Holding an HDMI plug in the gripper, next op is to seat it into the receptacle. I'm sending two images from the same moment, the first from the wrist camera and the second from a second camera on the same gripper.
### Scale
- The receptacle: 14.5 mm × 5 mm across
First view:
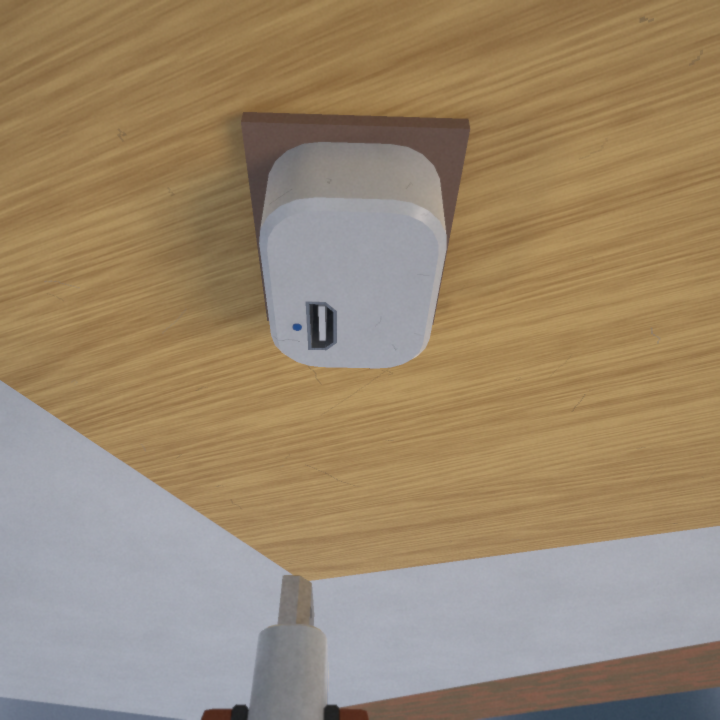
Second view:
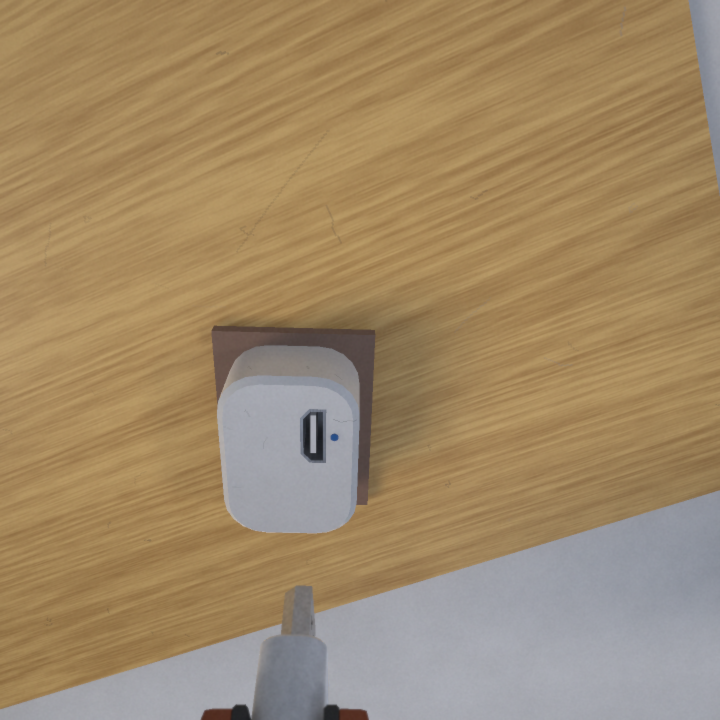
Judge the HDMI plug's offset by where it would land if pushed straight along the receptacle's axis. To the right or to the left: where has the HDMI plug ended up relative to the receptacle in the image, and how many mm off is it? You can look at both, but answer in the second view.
To the right, 1.1 mm
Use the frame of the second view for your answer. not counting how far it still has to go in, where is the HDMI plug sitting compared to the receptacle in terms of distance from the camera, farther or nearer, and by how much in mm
nearer, 3.4 mm
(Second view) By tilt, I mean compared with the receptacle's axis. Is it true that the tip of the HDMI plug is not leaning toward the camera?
No
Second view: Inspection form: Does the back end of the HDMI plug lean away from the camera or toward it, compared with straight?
The back end leans 12.7° away from the camera.
